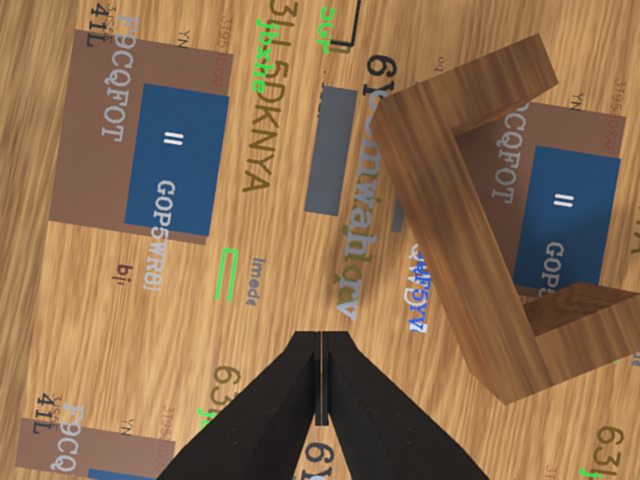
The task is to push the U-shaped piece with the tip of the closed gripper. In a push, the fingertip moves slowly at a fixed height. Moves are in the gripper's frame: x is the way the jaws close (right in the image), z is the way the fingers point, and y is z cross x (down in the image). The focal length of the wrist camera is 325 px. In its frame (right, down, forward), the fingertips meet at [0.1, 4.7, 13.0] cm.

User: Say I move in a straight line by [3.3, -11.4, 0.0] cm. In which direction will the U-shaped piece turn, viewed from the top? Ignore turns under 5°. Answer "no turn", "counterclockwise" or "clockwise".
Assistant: clockwise
